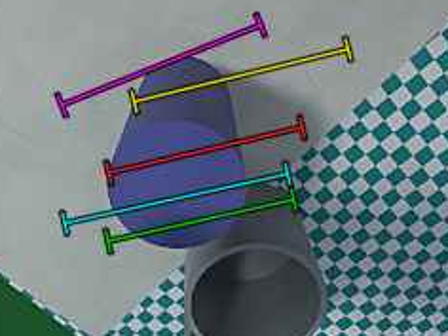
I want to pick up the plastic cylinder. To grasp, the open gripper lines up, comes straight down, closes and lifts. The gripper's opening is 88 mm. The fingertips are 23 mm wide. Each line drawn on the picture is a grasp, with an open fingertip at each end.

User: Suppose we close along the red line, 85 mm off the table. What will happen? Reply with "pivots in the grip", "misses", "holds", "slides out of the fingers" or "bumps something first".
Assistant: holds
